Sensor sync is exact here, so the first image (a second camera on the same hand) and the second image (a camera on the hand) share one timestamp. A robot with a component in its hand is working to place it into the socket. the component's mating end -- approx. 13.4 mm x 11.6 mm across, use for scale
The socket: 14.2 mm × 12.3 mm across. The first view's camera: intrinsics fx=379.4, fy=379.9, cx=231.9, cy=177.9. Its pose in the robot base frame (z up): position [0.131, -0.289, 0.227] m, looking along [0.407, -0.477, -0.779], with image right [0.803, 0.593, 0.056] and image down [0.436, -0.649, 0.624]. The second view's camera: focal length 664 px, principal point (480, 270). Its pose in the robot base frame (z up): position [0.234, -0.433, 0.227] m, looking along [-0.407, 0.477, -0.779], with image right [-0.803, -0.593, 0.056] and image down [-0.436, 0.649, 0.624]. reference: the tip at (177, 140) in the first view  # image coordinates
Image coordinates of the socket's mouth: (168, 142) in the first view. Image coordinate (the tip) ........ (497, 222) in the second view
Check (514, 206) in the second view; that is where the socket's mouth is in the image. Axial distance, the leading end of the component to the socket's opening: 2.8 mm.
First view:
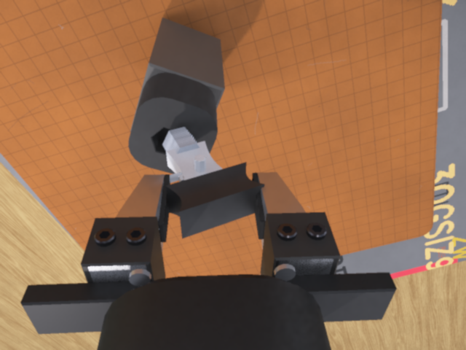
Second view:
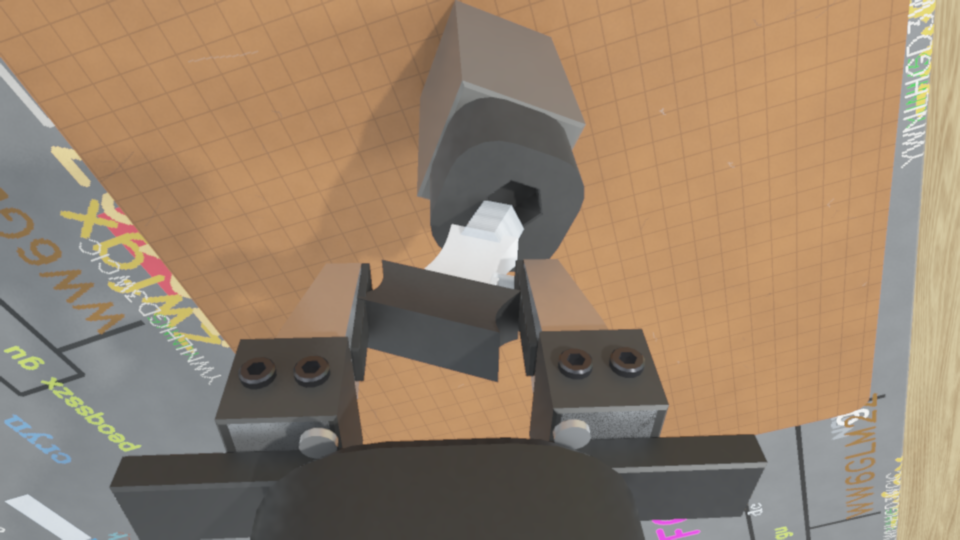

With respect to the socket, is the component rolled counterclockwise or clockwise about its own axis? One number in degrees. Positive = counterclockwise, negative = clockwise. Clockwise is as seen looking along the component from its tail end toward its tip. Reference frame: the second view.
21

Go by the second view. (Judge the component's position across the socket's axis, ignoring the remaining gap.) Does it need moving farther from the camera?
No.

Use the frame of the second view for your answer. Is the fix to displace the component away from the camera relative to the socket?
No

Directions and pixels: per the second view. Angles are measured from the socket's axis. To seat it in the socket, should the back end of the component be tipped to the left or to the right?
right

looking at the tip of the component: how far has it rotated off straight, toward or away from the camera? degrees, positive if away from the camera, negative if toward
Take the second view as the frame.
+6°

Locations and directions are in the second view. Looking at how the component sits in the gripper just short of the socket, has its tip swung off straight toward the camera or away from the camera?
Its tip has swung 6° away from the camera.

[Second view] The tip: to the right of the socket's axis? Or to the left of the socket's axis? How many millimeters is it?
Left, 4.7 mm

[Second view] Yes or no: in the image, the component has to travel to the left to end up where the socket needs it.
No
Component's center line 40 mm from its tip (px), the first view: (217, 202)
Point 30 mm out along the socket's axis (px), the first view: (162, 188)
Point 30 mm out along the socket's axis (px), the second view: (528, 284)
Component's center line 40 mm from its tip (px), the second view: (433, 324)
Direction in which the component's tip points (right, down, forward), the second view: [0.34, -0.55, 0.76]
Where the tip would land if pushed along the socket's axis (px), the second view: (497, 216)
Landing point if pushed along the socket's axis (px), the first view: (178, 136)
